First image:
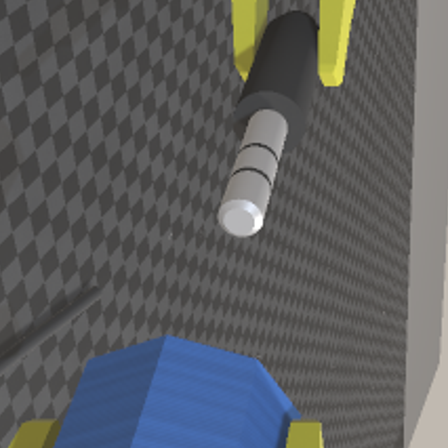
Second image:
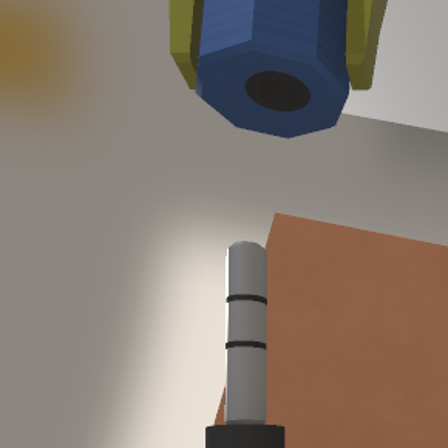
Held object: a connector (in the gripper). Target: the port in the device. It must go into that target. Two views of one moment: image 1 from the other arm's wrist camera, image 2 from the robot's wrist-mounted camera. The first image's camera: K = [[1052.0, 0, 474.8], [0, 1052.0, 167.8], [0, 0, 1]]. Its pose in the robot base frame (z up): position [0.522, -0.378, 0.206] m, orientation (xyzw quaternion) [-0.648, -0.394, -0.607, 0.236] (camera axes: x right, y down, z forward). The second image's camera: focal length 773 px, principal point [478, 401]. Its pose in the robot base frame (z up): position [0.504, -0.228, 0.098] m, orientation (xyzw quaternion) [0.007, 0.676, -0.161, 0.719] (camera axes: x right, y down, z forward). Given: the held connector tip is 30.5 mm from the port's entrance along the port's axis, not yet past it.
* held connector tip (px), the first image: [239, 221]
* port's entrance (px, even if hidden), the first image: [173, 398]
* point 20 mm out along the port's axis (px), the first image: [207, 283]
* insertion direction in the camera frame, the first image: [0.00, 0.60, -0.80]
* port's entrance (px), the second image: [278, 92]
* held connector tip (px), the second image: [247, 245]
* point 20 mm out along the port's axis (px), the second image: [271, 194]
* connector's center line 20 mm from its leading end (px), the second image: [246, 365]
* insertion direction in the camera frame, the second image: [0.00, -0.97, 0.24]
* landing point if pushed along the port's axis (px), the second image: [259, 84]
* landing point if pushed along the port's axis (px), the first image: [193, 386]
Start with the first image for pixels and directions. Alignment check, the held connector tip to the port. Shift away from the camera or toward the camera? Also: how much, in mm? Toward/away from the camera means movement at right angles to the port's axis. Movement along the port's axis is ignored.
3 mm away
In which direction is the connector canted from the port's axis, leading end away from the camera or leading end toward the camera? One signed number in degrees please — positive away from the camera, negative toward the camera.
-7
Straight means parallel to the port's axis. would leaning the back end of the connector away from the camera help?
no
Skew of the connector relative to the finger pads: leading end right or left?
right
